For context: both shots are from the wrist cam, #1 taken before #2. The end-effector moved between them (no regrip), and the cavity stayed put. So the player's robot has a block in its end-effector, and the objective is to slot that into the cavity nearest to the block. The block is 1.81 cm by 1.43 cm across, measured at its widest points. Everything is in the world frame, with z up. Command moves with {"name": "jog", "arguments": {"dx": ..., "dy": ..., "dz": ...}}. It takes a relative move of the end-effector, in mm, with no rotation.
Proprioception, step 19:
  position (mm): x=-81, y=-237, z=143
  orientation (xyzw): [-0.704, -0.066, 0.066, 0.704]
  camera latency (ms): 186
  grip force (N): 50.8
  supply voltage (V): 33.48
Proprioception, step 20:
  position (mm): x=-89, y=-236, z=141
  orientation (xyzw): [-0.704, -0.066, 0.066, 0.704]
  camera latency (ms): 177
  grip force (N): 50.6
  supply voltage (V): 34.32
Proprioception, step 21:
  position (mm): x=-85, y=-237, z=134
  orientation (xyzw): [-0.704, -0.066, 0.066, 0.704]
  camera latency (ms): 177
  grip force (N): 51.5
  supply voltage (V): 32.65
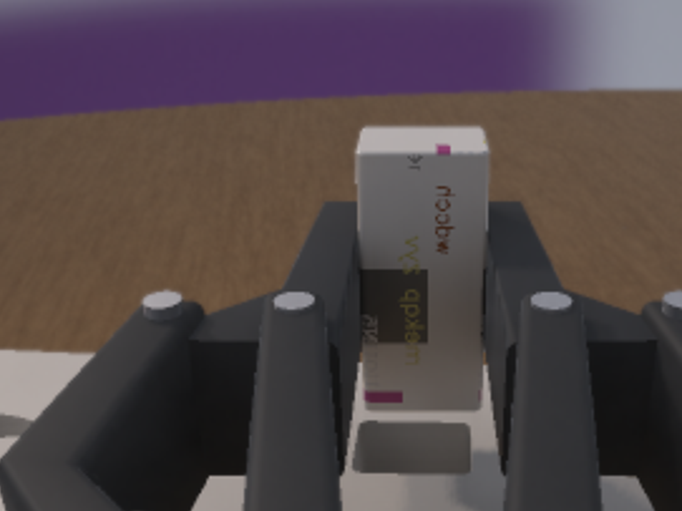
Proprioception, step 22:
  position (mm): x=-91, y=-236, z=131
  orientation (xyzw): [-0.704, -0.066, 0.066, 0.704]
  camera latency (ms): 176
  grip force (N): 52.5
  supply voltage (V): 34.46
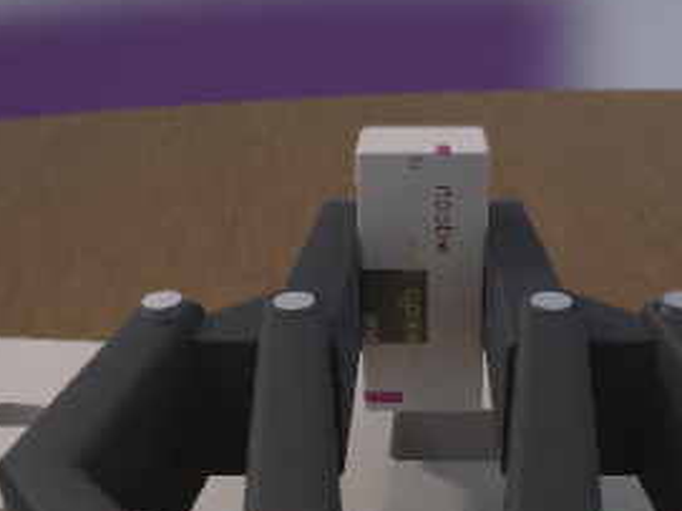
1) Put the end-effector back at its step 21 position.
{"name": "jog", "arguments": {"dx": 6, "dy": -1, "dz": 3}}
